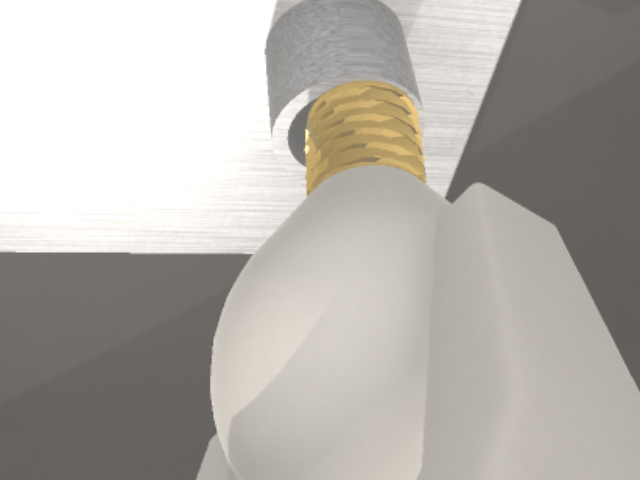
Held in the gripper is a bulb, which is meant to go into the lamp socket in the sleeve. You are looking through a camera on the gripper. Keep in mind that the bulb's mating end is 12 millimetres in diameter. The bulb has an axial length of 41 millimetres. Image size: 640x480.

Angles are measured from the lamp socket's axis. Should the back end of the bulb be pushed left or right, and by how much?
Right, 4°
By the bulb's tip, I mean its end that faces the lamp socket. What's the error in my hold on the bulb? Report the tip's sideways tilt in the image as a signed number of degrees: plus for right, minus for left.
4°
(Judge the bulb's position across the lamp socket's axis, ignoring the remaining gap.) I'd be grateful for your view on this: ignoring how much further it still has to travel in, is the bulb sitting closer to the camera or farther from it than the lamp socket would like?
closer
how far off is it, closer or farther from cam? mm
closer, 4 mm
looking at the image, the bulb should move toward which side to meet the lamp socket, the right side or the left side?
the left side
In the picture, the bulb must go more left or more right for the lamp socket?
More left
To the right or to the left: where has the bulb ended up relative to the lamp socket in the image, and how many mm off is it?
To the right, 2 mm
